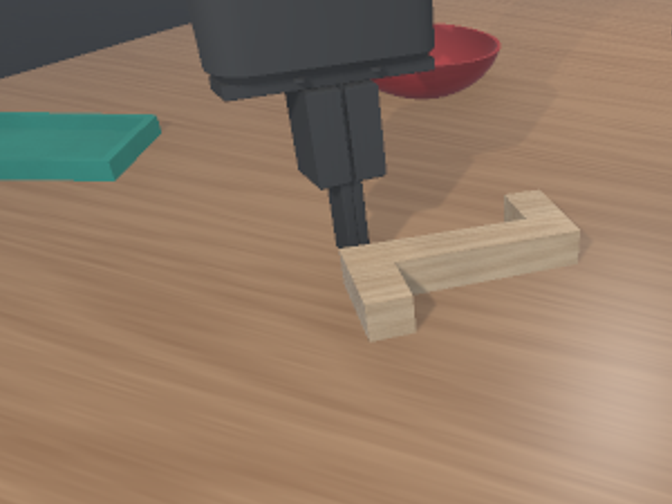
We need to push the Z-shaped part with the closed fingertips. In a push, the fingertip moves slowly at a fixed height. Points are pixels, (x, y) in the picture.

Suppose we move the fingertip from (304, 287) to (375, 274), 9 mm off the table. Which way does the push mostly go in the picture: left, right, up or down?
right

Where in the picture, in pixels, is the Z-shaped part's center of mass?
(464, 256)

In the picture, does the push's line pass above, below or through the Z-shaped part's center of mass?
Through it

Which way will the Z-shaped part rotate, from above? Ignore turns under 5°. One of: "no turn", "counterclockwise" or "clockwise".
no turn
